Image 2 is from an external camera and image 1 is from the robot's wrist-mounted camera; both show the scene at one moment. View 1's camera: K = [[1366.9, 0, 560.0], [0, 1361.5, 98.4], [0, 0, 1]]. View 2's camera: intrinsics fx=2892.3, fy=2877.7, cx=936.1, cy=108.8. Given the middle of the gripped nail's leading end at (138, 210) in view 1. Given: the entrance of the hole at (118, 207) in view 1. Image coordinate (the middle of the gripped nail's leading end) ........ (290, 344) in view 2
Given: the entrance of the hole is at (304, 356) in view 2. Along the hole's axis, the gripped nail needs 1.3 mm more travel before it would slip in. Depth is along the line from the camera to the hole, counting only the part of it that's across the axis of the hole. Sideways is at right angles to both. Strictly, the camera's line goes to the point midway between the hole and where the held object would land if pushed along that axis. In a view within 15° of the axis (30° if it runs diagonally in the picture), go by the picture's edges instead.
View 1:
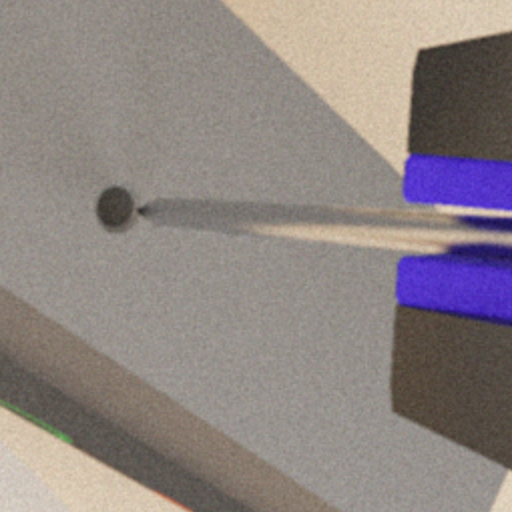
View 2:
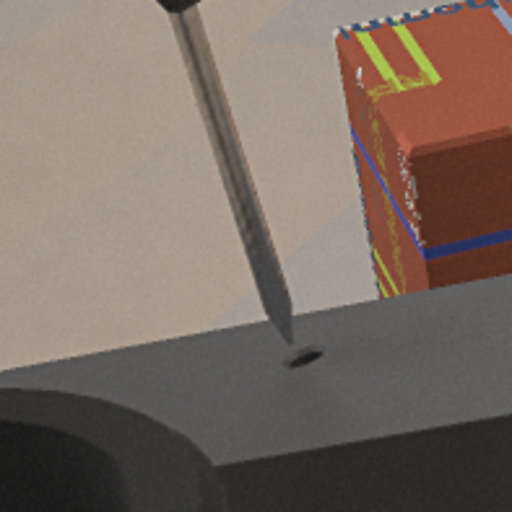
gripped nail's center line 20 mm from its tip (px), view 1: (331, 225)
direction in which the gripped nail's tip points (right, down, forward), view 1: [-0.73, 0.02, 0.69]
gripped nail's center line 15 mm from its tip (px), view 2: (231, 161)
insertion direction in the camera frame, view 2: [0.27, 0.89, 0.35]
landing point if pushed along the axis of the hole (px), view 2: (296, 359)
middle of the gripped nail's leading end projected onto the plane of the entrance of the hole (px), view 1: (126, 208)
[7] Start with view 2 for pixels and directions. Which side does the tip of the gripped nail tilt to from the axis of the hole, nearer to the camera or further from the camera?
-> further
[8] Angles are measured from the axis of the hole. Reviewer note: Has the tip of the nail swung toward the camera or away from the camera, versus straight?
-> The tip has swung 2° away from the camera.
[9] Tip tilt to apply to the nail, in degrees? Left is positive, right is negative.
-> -4°
